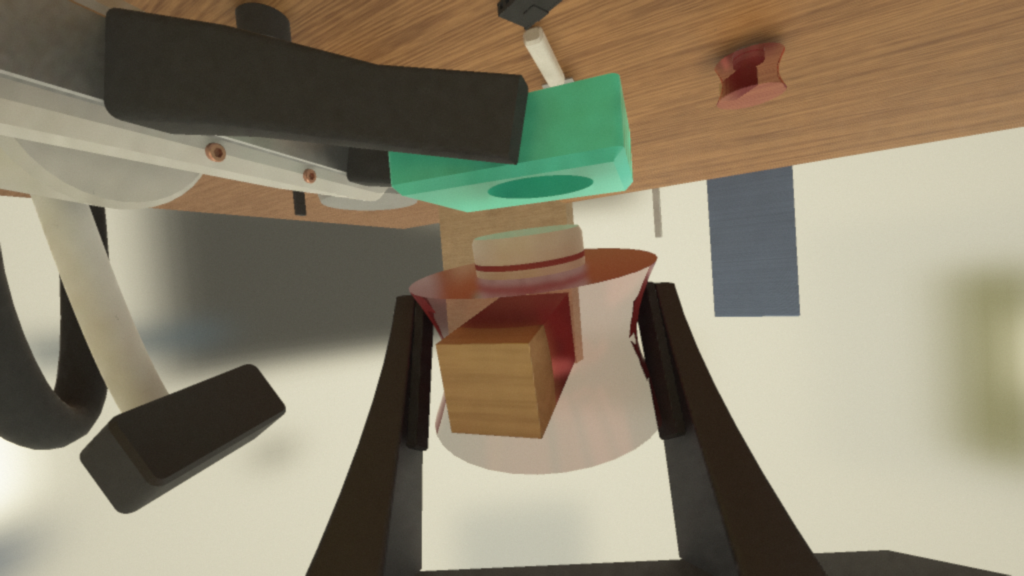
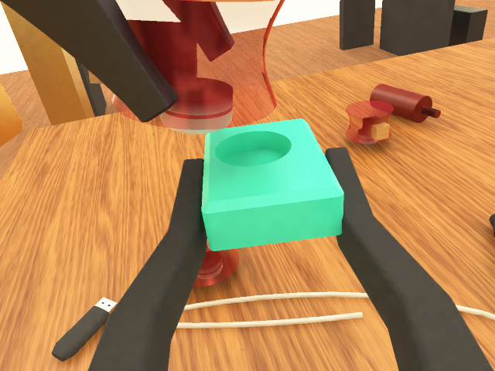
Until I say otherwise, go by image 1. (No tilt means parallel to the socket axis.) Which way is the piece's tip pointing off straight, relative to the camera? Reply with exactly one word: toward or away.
toward
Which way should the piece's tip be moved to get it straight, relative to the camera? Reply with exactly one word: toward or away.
away
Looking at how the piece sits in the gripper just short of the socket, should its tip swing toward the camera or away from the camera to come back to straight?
Its tip should swing 9° away from the camera.
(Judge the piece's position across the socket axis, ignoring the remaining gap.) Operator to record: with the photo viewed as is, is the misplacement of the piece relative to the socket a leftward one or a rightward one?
Leftward
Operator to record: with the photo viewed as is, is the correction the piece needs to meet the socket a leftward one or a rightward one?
Rightward
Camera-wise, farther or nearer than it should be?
Nearer
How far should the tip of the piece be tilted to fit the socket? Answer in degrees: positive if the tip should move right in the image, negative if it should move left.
+3°
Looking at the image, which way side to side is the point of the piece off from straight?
Left
